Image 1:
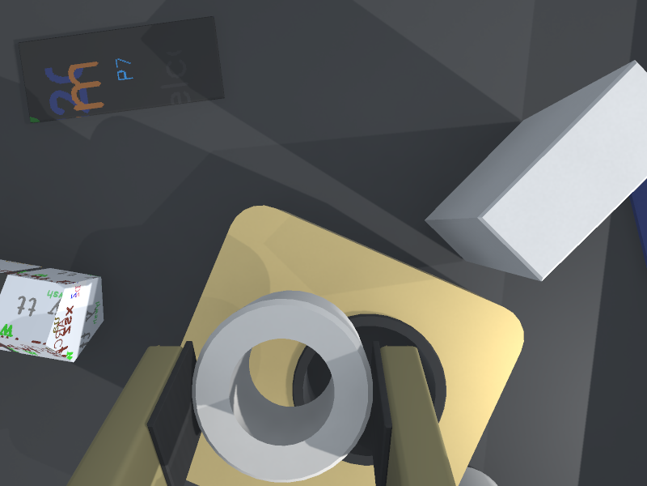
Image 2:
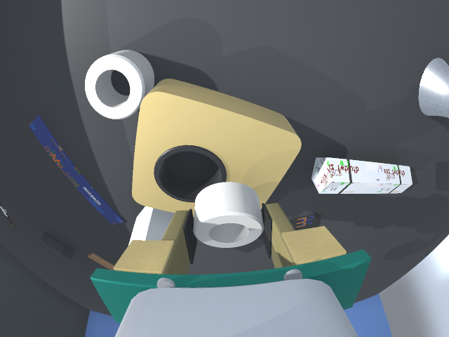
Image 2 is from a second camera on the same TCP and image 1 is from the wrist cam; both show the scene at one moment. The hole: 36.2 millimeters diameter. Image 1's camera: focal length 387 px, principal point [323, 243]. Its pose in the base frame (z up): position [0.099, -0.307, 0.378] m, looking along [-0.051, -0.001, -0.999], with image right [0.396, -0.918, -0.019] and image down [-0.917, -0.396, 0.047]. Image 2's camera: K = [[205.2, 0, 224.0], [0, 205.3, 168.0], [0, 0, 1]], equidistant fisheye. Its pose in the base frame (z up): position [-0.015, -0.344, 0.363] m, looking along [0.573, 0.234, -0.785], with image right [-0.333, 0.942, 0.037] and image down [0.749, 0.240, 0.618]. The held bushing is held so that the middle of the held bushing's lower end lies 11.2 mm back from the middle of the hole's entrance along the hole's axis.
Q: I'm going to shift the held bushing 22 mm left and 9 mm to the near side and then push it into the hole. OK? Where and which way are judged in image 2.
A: No. Swing the held bushing's rear end 4° to the near side, pivoting on its leading end. Then make that move, and guide it straight in.
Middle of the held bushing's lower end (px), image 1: [291, 364]
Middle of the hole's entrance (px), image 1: [369, 391]
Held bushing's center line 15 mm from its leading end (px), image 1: [284, 384]
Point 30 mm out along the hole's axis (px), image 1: [384, 457]
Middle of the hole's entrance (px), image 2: [189, 177]
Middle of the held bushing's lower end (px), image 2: [227, 203]
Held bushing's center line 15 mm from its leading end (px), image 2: [228, 226]
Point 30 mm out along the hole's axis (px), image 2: [184, 220]
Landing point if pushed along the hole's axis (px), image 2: [226, 189]
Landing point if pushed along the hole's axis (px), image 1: [295, 349]
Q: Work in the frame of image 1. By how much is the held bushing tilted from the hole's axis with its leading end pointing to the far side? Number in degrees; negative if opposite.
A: 4
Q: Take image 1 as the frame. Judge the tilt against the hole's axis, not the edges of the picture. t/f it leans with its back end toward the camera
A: true
